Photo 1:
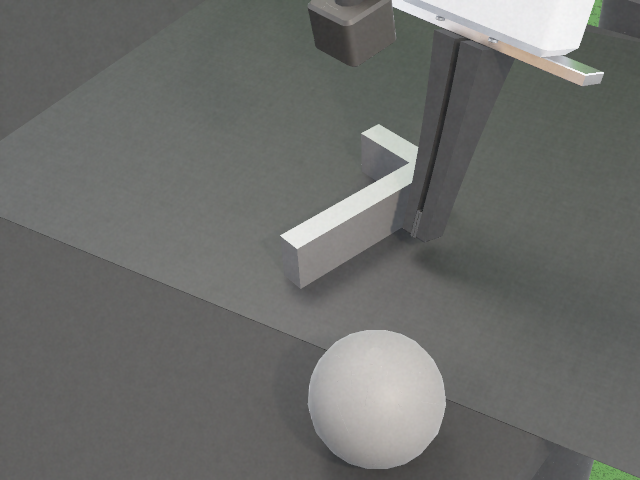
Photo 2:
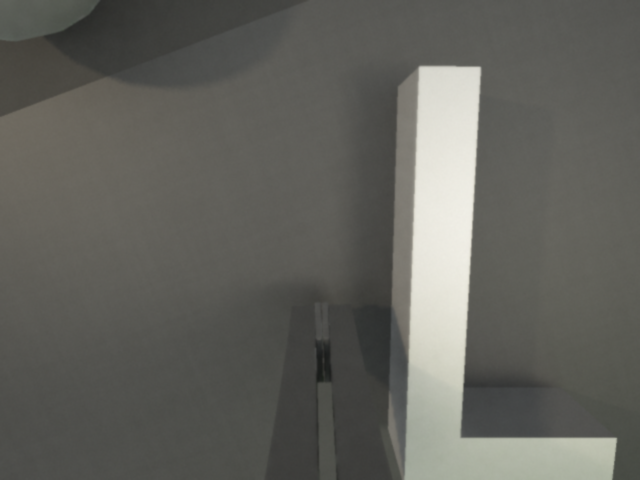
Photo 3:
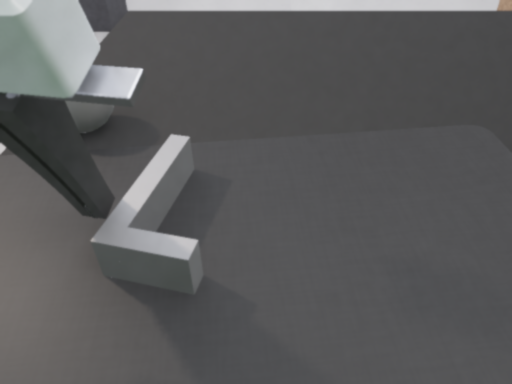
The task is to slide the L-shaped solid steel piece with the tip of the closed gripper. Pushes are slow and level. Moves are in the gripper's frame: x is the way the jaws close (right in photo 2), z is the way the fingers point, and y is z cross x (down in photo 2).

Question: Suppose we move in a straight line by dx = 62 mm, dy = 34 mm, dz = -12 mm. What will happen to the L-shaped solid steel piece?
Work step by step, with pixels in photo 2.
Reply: The push goes from [322, 323] to [523, 426].
In photo 2, it goes mostly right.
The center of mass is at [451, 323].
The push's line passes below the center of mass.
Pushing right, below the center of mass, turns it counterclockwise.
Answer: It slides, and turns counterclockwise by about 30° (seen from above).

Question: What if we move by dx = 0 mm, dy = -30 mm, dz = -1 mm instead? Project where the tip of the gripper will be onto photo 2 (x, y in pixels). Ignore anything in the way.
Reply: [318, 237]

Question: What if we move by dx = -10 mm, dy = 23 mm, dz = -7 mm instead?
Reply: [292, 399]

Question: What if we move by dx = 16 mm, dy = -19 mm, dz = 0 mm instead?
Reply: [376, 268]
